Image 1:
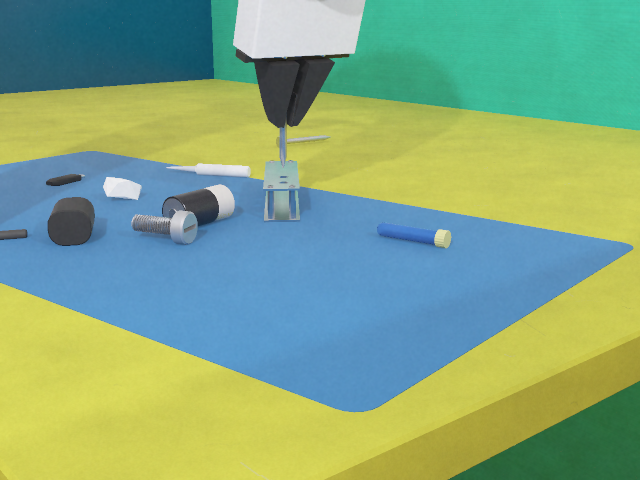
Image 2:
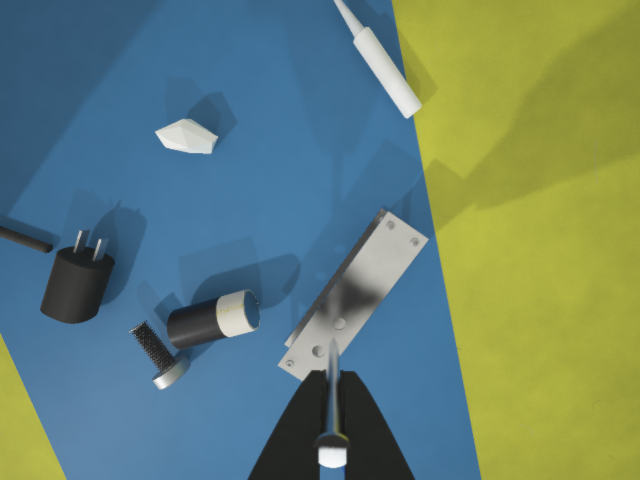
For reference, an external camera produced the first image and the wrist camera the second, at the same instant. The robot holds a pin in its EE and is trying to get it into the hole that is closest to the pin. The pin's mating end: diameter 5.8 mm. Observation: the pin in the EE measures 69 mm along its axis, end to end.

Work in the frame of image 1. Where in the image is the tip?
(283, 167)
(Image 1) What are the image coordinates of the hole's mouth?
(283, 177)
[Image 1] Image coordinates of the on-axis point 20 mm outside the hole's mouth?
(283, 151)
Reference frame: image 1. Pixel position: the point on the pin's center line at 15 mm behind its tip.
(283, 149)
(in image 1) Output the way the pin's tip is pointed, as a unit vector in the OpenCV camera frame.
[-0.01, 0.96, 0.30]
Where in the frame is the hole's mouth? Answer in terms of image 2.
(339, 323)
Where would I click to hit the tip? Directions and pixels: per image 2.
(333, 337)
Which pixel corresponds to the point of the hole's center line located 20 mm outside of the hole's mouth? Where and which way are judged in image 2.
(339, 341)
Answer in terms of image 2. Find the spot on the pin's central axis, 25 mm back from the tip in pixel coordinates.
(333, 366)
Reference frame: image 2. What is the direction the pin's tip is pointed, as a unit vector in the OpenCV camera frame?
[0.04, -0.20, 0.98]
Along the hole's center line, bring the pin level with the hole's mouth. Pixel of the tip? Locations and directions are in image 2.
(333, 330)
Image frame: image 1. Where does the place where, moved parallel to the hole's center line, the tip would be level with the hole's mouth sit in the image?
(283, 178)
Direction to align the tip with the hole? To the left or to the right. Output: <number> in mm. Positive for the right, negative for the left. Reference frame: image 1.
0.1
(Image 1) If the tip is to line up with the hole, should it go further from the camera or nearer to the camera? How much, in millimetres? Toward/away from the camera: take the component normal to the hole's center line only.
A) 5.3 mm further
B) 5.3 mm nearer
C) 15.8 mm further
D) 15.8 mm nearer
A
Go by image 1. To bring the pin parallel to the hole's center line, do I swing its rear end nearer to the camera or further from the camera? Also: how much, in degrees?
further, 1°
